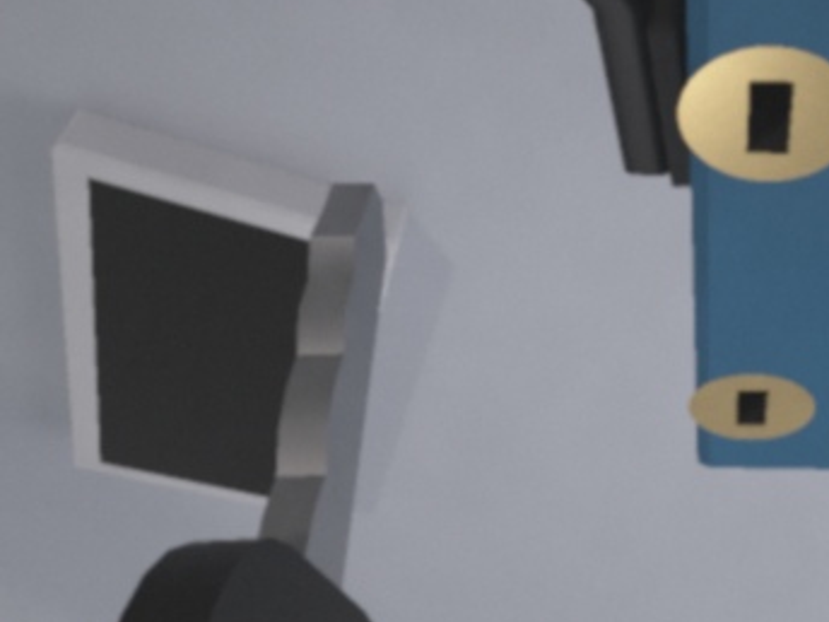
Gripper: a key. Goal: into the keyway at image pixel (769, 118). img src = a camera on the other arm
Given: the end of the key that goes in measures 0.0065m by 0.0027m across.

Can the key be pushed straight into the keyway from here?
No. Tilt the key's tail end 4° left and 4° to the near side, pivoting on its leading end. Move the key 26.2 mm right and 8.1 mm to the near side. Then push it straight in.
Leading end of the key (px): [357, 192]
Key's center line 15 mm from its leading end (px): [326, 394]
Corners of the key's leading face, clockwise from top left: [332, 183], [374, 182], [382, 200], [341, 201]
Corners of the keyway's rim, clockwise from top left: [748, 79], [794, 81], [788, 153], [746, 152]
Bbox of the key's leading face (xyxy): [332, 182, 382, 201]
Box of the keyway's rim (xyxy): [746, 79, 794, 153]
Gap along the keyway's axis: 5.4 mm
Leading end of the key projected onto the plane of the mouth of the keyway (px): [374, 133]
